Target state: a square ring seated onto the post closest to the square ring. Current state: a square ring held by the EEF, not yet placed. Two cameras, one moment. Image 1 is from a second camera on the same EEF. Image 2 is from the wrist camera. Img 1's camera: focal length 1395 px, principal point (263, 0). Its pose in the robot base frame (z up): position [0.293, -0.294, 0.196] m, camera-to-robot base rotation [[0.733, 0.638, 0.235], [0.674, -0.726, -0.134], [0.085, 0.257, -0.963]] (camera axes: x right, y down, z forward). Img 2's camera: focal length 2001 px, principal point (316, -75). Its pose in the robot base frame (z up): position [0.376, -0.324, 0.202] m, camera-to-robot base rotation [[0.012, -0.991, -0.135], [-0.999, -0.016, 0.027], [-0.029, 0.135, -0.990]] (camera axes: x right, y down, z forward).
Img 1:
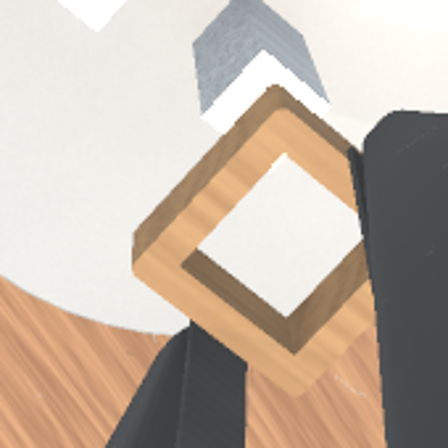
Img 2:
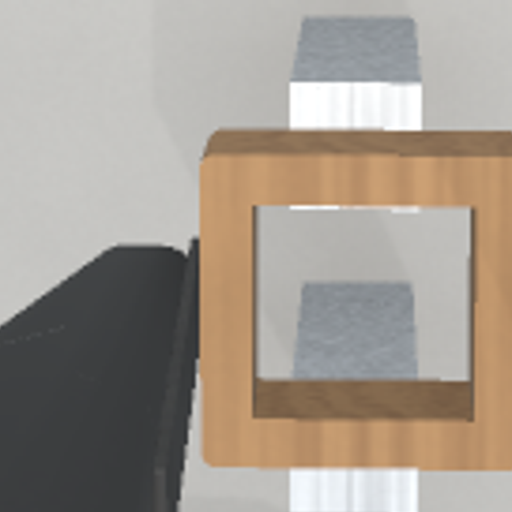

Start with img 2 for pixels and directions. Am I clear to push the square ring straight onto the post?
Yes. It's lined up and straight, so guide it straight on.
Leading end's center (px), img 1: (281, 223)
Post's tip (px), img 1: (266, 111)
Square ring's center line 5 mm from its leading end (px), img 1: (287, 247)
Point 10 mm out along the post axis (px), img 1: (275, 143)
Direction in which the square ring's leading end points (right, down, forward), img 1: [-0.08, -0.26, 0.96]
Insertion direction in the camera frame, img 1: [-0.09, -0.26, 0.96]
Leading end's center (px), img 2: (363, 278)
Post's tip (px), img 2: (355, 146)
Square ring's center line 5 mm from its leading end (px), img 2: (363, 304)
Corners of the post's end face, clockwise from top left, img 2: (290, 82), (421, 83), (420, 210), (290, 209)
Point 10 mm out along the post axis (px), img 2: (354, 179)
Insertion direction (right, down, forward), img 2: [0.03, -0.13, 0.99]
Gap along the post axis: 30.5 mm
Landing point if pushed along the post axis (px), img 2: (365, 159)
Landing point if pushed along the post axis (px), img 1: (255, 111)
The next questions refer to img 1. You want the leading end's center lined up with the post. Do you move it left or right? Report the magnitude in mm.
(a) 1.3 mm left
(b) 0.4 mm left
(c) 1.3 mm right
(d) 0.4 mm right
c
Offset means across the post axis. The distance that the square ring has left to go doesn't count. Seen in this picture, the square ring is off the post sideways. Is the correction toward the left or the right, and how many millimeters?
Toward the right, 1.3 mm
